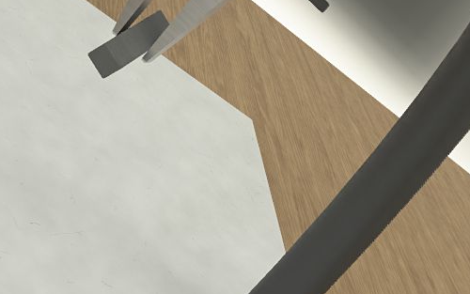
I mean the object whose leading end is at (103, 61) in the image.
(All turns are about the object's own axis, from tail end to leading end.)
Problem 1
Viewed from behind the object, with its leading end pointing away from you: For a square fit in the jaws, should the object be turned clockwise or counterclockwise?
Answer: clockwise
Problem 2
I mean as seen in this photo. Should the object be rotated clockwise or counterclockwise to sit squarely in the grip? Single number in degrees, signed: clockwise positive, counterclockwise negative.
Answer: -19.9
